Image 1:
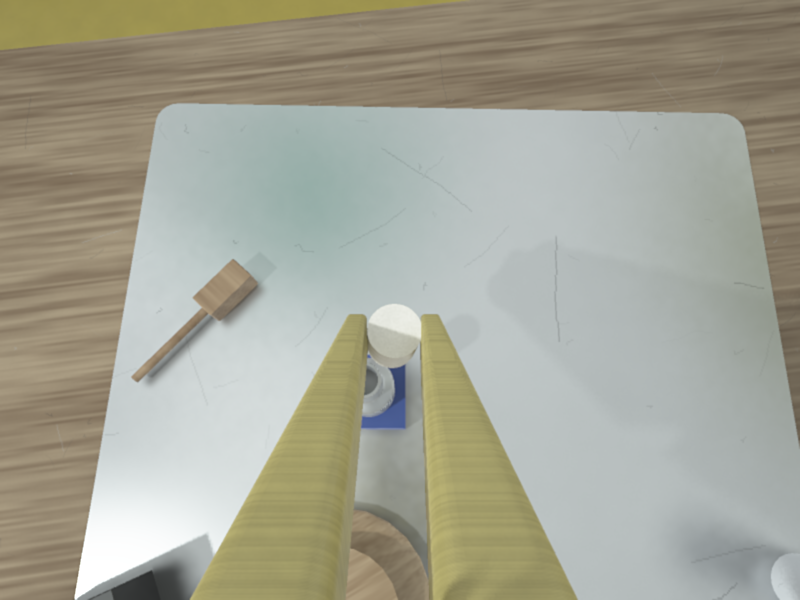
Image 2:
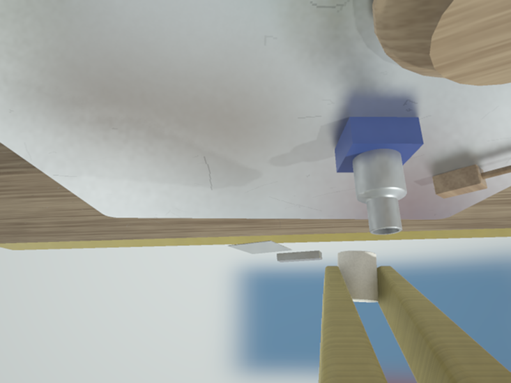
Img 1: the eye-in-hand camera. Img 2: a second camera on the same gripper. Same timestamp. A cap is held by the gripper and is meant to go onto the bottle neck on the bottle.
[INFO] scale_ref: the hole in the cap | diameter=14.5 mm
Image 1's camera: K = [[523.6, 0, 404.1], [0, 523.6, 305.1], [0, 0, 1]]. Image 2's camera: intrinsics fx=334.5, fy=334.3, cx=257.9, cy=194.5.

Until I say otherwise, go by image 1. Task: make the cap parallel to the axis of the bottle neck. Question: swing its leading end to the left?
no
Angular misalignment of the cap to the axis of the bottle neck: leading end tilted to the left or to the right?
left
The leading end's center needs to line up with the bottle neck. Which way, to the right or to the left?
left
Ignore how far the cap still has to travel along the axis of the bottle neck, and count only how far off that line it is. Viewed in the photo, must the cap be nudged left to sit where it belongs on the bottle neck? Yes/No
Yes
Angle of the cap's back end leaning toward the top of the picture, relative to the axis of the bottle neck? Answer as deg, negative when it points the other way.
0.0
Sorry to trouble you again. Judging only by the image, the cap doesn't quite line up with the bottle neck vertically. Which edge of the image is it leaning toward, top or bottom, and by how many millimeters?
Top, 12.1 mm
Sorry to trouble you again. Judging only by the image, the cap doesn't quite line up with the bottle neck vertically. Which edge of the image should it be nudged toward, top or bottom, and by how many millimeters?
Bottom, 12.1 mm
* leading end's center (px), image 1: (391, 343)
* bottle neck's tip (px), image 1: (362, 379)
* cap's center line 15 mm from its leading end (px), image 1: (393, 334)
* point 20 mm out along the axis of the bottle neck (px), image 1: (358, 372)
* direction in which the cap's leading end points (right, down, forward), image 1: [-0.07, 0.27, 0.96]
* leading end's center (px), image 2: (356, 254)
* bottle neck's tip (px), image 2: (385, 231)
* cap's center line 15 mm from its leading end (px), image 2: (357, 286)
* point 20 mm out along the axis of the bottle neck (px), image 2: (391, 276)
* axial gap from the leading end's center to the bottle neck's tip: 8.2 mm
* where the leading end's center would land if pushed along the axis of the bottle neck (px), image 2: (354, 237)
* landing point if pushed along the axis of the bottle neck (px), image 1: (392, 347)
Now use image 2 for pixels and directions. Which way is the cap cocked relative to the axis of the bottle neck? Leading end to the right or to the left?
right
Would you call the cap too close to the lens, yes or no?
No
